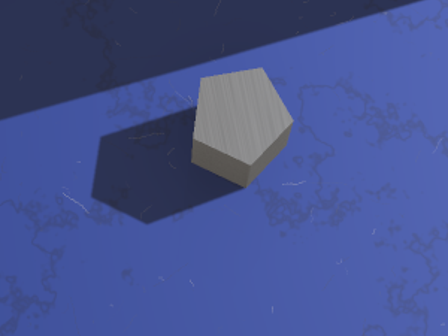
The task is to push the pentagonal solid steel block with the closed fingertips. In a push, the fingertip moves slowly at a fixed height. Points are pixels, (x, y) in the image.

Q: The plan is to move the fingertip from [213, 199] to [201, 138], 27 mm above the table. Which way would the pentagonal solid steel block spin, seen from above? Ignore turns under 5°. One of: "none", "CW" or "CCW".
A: CW

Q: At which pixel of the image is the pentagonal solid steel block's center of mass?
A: [237, 126]

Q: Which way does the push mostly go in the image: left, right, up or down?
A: up
